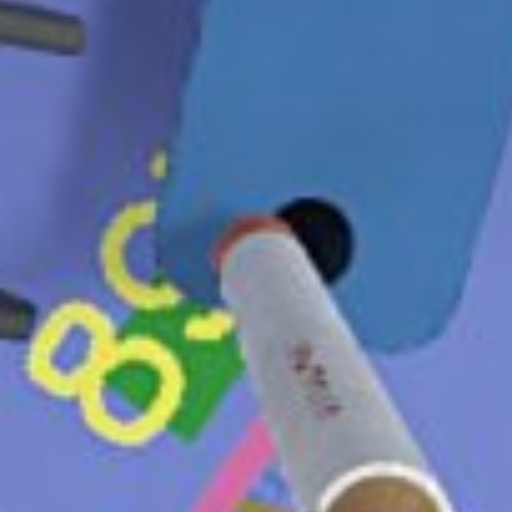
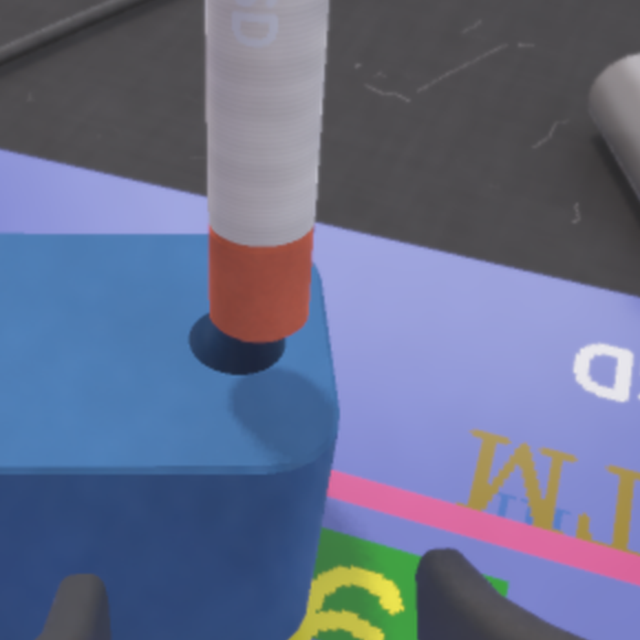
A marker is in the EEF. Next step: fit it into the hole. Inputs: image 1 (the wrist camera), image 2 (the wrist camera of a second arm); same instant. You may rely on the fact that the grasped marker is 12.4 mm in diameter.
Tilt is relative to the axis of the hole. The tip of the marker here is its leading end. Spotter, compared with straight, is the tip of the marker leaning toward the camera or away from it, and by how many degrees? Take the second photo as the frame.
Toward the camera, 7°

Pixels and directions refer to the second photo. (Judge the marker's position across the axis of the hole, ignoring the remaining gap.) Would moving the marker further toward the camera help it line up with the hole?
No

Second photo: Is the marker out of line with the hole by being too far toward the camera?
Yes

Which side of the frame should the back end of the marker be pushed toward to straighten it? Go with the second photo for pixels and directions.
Right

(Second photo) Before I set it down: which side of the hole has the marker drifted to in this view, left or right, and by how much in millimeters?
Right, 2.6 millimeters

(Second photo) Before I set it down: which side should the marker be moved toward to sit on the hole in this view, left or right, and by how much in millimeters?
Left, 2.6 millimeters

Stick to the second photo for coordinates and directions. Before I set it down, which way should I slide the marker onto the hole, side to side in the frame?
Left
